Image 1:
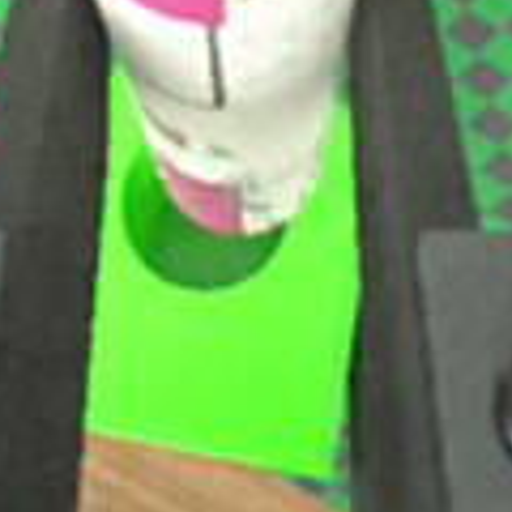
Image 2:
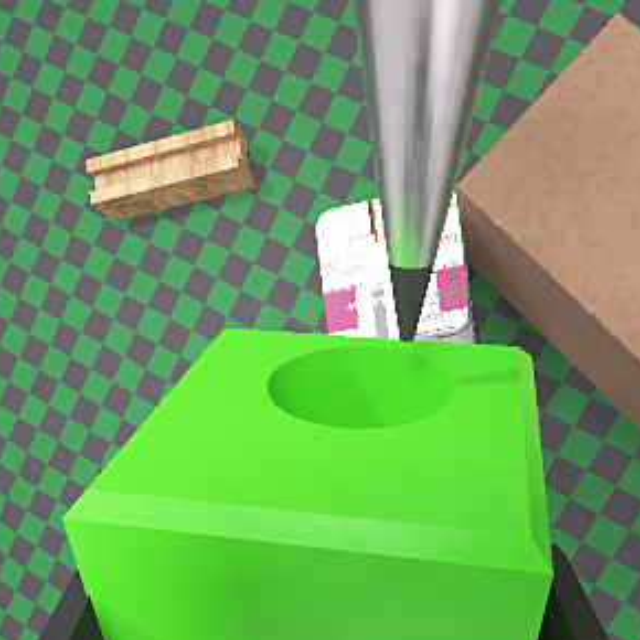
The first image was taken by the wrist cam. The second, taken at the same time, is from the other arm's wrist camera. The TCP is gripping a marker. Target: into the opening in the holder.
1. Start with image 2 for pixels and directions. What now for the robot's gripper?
Shift the marker 5.1 mm left. Then guide it straight in.
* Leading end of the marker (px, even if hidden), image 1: (243, 207)
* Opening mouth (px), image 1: (204, 203)
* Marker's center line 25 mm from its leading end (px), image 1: (240, 166)
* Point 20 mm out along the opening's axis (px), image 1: (197, 172)
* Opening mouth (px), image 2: (360, 383)
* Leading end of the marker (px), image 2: (406, 339)
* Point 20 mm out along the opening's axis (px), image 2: (363, 198)
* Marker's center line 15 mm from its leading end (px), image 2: (415, 190)
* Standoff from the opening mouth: 6.0 mm
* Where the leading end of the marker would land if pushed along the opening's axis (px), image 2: (403, 388)
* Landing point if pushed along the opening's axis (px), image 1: (244, 215)
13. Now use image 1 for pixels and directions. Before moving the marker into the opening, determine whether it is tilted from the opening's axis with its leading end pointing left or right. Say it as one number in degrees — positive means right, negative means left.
0
